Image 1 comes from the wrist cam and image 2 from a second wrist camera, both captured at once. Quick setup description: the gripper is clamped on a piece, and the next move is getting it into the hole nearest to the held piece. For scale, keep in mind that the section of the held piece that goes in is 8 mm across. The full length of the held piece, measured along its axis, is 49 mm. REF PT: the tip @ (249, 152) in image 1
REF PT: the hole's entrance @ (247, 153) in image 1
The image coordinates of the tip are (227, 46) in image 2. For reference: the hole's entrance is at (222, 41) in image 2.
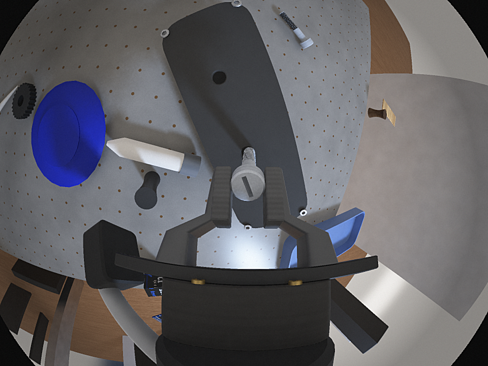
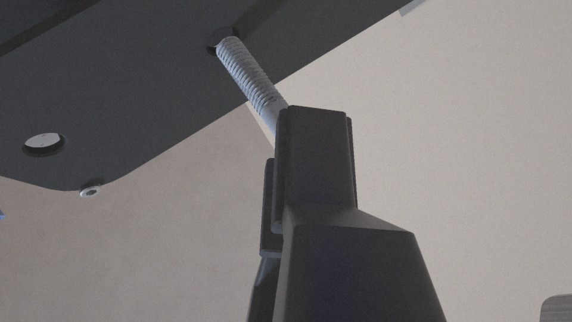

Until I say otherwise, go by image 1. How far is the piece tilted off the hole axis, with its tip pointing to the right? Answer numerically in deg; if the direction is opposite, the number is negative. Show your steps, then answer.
Tip at (249, 152)
30 mm back along its center line: (248, 169)
If it were straight, that would be at (249, 170)
The difference has a component of 1.4 px to the left
At about 1.91 px/mm, that's 1.4 / 1.91 = 0.7 mm
Its back end leans asin(0.7 / 30) = 1° that way, so its tip points to the right
Answer: 1
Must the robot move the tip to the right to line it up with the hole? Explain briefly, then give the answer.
Tip at (249, 152), hole at (247, 153)
Gap along the axis ≈ 1.2 mm
Pushed straight in, it lands at (249, 152)
Its miss has a component of 1.7 px to the right
Scale that way ≈ 1.44 px/mm
Offset = 1.7 / 1.44 = 1.2 mm
Answer: no
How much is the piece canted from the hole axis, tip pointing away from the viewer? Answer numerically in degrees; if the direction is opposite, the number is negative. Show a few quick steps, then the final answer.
Tip at (249, 152)
30 mm back along its center line: (248, 169)
If it were straight, that would be at (249, 170)
The difference has a component of 1.1 px toward the viewer
At about 1.73 px/mm, that's 1.1 / 1.73 = 0.6 mm
Its back end leans asin(0.6 / 30) = 1° that way, so its tip points away from the viewer
Answer: 1
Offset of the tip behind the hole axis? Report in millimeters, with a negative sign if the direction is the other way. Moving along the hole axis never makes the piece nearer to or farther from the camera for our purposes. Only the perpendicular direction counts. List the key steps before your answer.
Image 1: tip at (249, 152), hole at (247, 153)
Image 2: tip at (227, 46), hole at (222, 41)
Let g be the gap along the axis, d the offset away from image 1's camera, and s the offset to the right in image 1
s ≈ 1.2 mm
In image 1 it looks -0.5 mm out along the axis: 0.32 g + 0.95 d - 0.01 s = -0.5
In image 2 it looks 1.9 mm out along the axis: 0.77 g - 0.26 d + 0.59 s = 1.9
Solving: g = 1.2 mm, d = -0.9 mm
Answer: -0.9
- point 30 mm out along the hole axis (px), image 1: (247, 171)
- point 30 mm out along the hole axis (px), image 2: (277, 123)
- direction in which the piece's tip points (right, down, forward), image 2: [-0.55, -0.78, 0.30]
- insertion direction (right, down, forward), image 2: [-0.53, -0.80, 0.29]
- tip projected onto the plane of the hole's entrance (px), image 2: (225, 43)
